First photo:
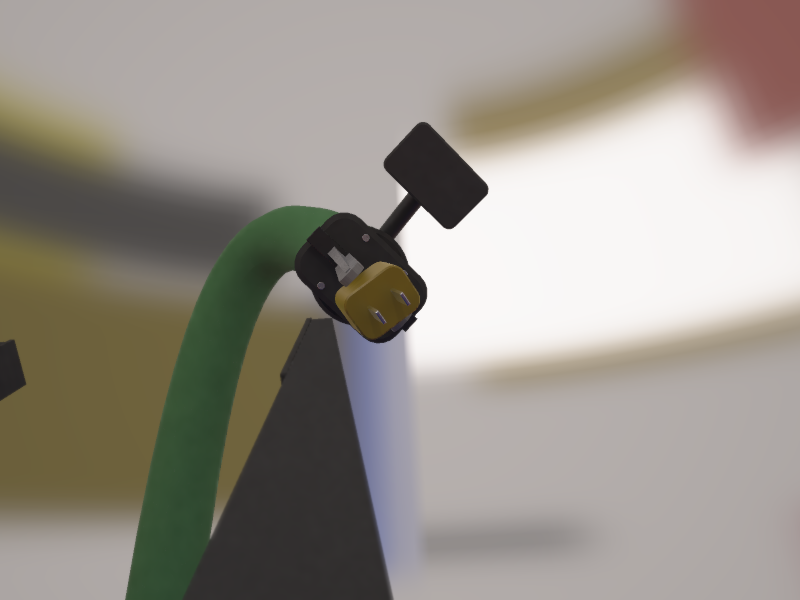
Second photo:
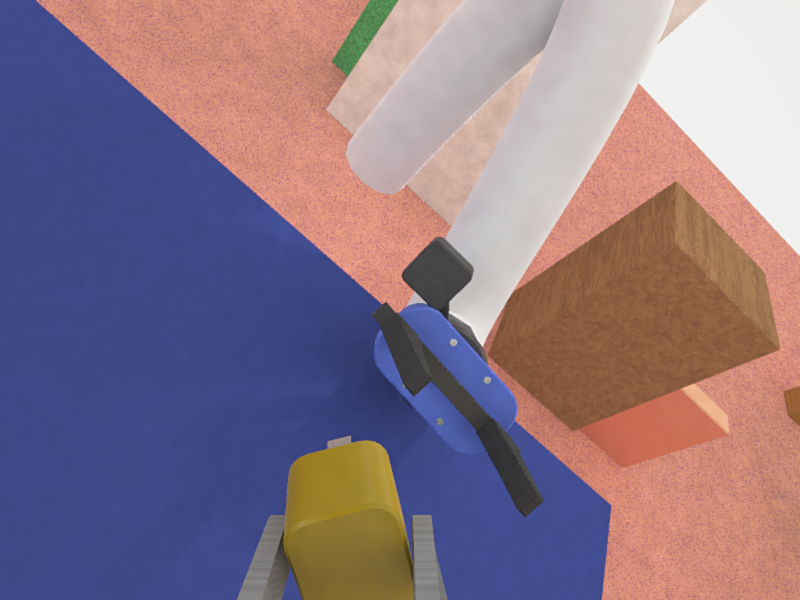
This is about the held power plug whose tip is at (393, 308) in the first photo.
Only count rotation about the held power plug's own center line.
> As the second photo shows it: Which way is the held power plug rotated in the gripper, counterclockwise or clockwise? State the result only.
counterclockwise

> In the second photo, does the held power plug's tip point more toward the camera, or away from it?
away

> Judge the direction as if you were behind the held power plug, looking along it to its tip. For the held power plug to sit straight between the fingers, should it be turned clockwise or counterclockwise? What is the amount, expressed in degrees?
clockwise, 11 degrees
